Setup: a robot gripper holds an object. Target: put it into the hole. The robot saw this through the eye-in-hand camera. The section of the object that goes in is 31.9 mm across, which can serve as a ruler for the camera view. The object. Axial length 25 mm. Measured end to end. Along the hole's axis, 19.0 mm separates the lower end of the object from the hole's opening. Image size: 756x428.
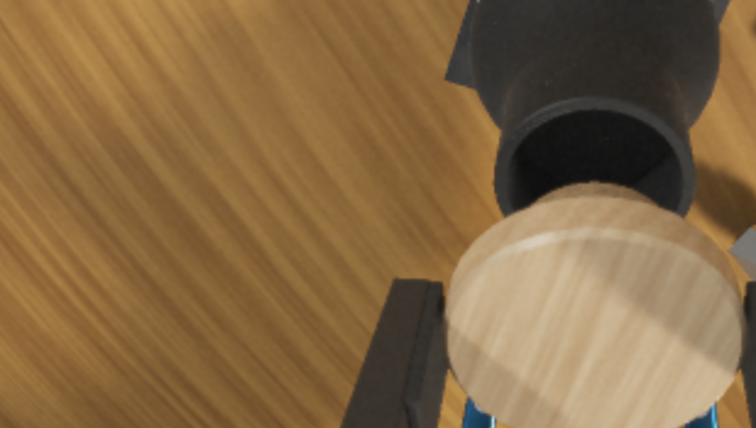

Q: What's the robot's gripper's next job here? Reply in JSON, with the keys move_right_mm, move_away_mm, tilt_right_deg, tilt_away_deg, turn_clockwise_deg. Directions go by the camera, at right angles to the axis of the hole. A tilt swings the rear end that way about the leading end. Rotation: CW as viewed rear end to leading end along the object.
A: {"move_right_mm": 0.0, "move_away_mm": -0.2, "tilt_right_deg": 0, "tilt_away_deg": 0, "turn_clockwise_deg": 0}
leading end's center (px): [594, 250]
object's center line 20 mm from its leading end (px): [594, 330]
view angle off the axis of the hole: 33.9 degrees
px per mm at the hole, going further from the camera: 4.5
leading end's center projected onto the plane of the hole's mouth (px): [594, 187]
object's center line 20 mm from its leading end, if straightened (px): [594, 330]
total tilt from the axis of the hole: 0.1 degrees
